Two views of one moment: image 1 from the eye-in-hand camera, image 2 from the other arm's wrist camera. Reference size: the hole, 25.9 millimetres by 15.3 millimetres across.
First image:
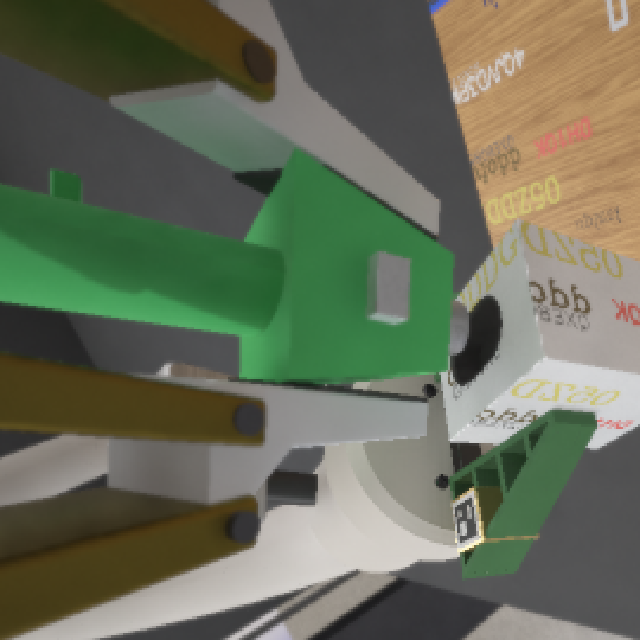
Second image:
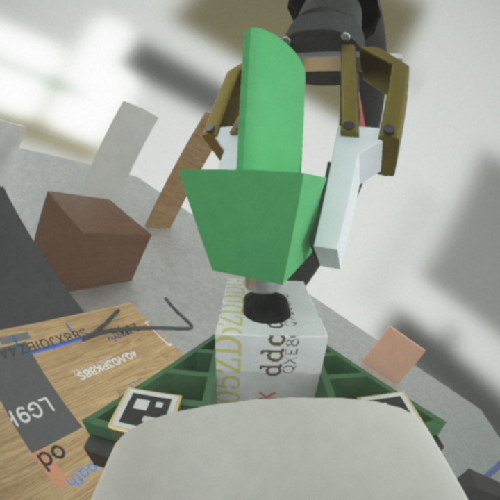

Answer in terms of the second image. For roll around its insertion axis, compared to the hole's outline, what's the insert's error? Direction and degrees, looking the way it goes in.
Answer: Clockwise 24°

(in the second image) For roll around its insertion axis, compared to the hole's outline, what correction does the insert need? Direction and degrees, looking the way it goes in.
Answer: Counterclockwise 24°

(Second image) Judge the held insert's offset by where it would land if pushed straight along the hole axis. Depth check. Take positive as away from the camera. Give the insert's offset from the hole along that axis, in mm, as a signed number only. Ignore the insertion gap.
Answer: +2.4

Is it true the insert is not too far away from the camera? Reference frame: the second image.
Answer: No

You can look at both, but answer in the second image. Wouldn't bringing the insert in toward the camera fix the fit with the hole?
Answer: Yes
